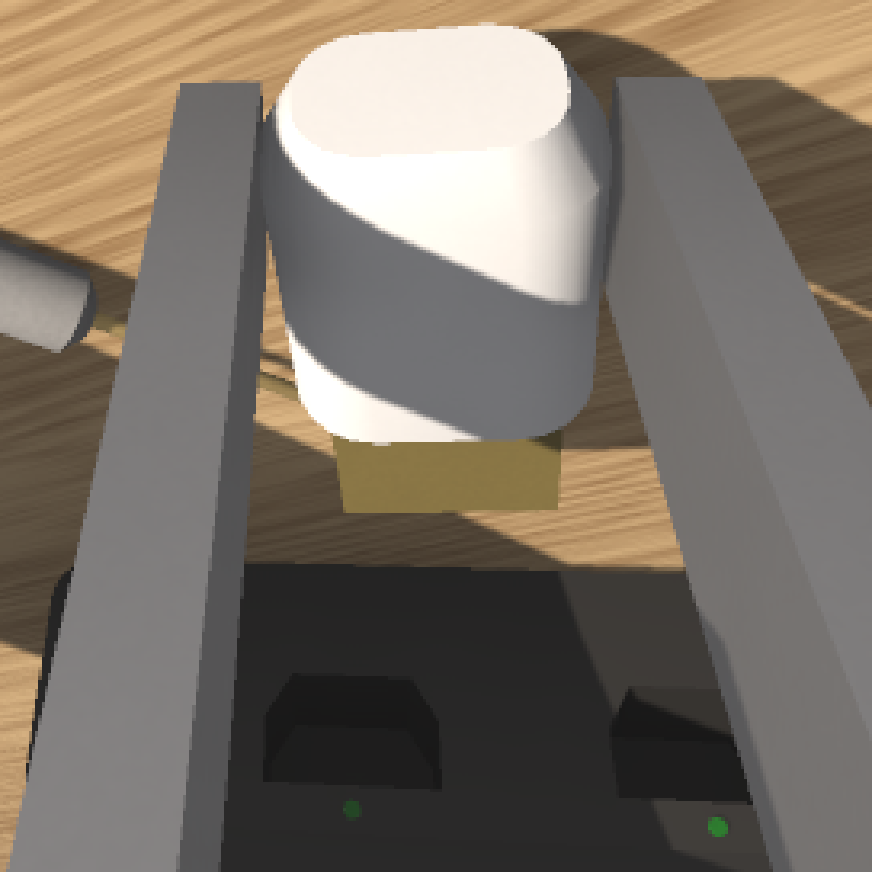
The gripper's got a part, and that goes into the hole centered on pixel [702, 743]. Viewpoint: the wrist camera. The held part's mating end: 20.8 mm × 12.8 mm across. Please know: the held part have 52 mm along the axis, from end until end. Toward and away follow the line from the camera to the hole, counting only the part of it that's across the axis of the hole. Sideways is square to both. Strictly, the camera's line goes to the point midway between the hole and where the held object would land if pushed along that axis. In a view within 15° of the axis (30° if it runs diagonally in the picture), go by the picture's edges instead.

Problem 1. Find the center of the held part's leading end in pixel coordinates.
(446, 456)
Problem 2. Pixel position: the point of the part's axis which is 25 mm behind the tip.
(438, 307)
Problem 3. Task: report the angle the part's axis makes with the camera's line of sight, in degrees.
31.3
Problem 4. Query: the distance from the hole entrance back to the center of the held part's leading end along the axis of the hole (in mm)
46.4
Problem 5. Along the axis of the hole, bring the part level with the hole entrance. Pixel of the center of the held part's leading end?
(427, 651)
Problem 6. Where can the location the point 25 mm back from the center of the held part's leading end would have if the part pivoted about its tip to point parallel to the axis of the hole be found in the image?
(460, 306)
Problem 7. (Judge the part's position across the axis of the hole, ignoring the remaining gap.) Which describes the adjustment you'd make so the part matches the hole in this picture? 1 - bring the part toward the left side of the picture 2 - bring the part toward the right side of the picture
2
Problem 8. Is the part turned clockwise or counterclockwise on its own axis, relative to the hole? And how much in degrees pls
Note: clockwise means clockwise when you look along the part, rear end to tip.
0.0°
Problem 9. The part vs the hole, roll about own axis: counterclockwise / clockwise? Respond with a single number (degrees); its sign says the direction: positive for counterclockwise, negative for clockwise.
0.0
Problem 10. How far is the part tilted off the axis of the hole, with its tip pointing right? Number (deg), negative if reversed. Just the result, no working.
4.2
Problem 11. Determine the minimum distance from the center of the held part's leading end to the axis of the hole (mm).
33.5
